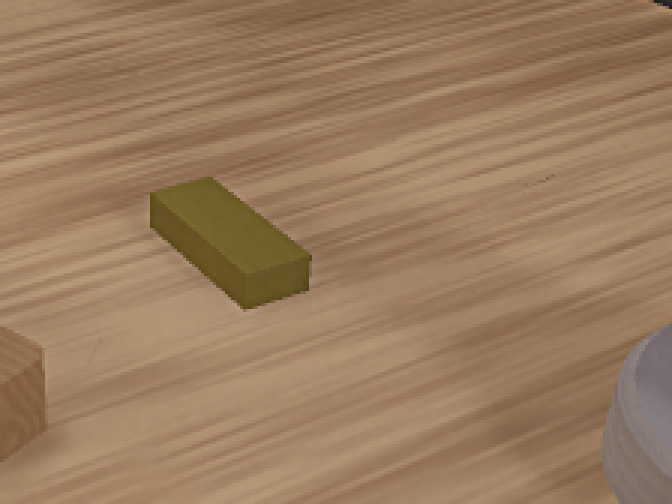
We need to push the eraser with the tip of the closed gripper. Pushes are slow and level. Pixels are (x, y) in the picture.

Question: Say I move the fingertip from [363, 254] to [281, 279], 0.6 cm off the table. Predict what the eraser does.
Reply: It slides, and turns clockwise by about 30° (seen from above).
